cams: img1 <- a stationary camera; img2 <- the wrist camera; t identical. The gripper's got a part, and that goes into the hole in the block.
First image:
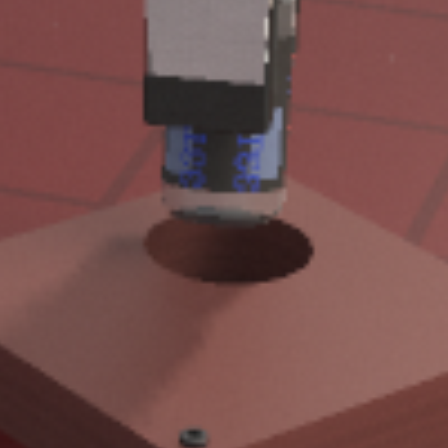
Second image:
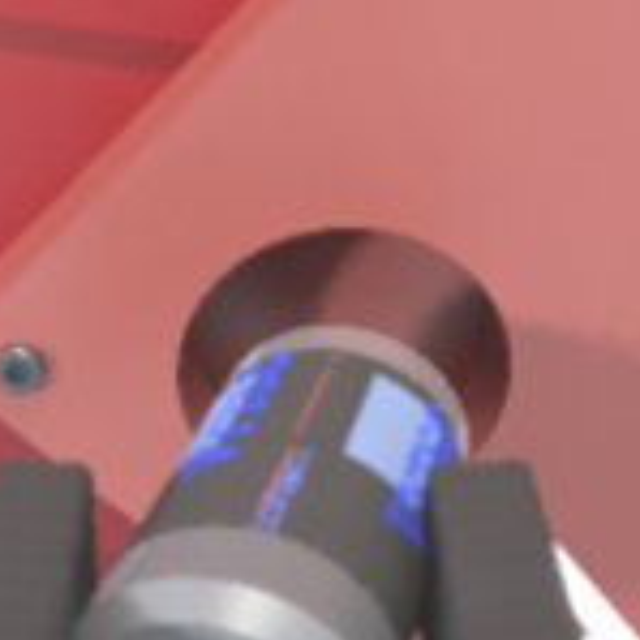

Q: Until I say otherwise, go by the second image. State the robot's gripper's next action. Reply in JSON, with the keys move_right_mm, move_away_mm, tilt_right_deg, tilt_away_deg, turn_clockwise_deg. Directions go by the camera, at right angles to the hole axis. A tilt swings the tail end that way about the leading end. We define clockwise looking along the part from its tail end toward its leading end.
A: {"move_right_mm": 0.2, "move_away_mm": -1.6, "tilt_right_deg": 15, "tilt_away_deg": 0, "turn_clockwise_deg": 0}
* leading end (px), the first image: (221, 216)
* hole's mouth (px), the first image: (228, 246)
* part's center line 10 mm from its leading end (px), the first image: (224, 158)
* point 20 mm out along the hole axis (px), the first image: (234, 139)
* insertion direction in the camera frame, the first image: [-0.02, 0.89, 0.46]
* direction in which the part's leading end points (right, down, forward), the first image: [-0.05, 0.98, 0.22]
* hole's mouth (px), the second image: (344, 377)
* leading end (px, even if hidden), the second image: (347, 422)
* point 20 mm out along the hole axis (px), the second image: (357, 496)
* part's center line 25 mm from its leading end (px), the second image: (271, 592)
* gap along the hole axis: 5 mm
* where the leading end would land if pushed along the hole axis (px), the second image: (344, 392)
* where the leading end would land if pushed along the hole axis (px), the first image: (219, 245)
